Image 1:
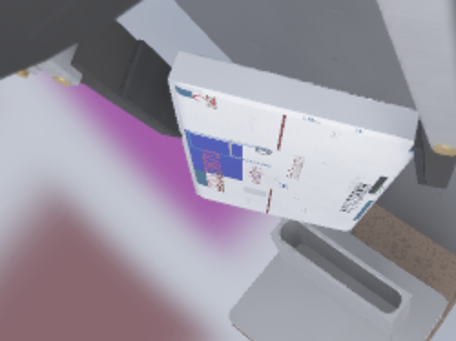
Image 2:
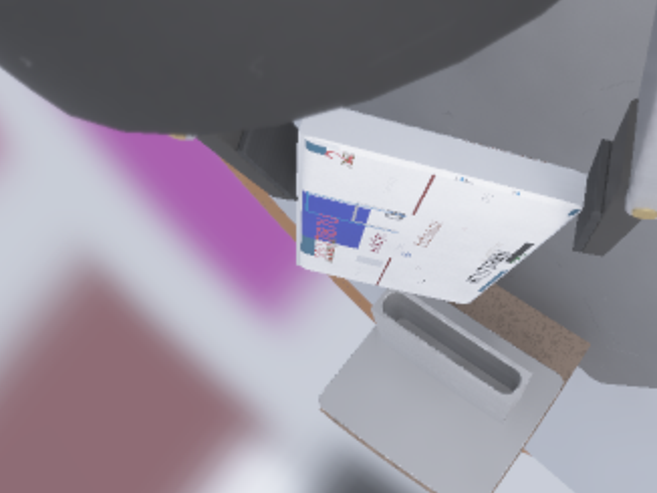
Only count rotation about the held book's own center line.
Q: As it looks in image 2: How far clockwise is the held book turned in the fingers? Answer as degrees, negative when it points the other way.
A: -4
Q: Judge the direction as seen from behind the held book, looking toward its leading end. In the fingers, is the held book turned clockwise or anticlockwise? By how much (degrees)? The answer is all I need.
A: Anticlockwise, 4 degrees
